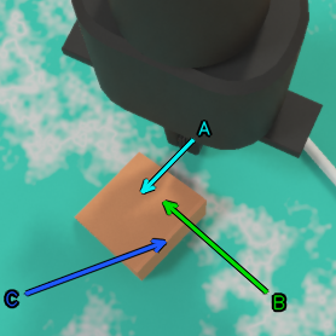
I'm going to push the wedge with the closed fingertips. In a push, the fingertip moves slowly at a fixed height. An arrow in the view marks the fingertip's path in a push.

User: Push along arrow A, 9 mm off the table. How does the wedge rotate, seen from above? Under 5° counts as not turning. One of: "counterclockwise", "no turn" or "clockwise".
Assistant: counterclockwise
